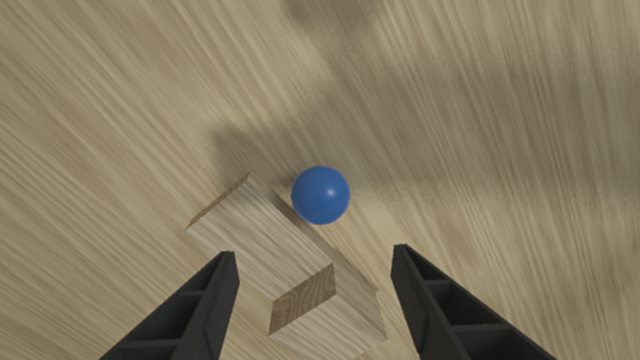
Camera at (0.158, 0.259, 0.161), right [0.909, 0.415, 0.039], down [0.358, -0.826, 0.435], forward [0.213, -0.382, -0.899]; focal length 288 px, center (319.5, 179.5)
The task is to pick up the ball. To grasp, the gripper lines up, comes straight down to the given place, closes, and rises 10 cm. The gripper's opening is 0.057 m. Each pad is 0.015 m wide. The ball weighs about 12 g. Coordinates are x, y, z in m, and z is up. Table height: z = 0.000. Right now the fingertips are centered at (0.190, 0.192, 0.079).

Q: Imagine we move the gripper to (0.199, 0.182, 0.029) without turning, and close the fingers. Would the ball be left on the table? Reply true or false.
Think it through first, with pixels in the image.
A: Open fingertips: (268, 219) and (373, 215)
Their height above the table: 0.029 m
Way in: clear.
The fingers overlap it by 0.005 m from their tips.
They meet a corner or a slope.
That's too steep for friction to hold.
Answer: true
